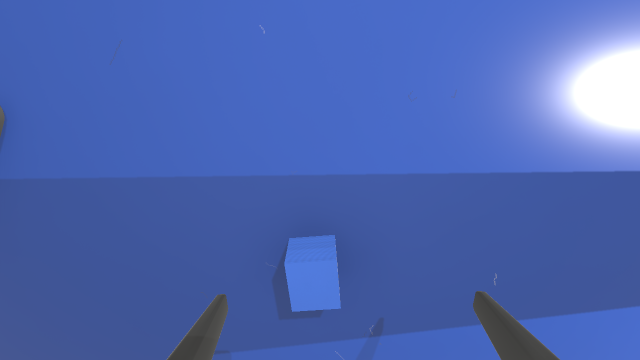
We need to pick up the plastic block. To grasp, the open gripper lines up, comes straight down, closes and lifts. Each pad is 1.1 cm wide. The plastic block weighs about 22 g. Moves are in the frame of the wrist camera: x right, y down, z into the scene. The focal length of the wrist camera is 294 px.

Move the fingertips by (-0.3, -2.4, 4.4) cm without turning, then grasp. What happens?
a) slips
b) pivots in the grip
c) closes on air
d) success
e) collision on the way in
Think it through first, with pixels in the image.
Open fingertips: (244, 229) and (428, 226)
Their height above the table: 0.8 cm
Way in: clear.
Between the pads: nothing. They close 0.4 cm to the side of it.
Answer: c

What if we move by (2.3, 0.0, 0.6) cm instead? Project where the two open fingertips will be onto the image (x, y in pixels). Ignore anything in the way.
(281, 296) and (517, 293)

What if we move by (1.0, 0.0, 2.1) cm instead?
(259, 285) and (471, 282)

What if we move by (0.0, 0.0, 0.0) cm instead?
(227, 301) and (474, 298)

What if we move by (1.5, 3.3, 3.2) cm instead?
(272, 337) and (470, 335)

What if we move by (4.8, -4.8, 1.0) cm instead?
(335, 192) and (564, 188)

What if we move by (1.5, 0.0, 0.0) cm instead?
(260, 301) and (508, 299)

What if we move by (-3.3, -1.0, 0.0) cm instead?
(152, 280) and (398, 277)

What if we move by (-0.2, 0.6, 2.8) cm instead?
(240, 291) and (442, 289)
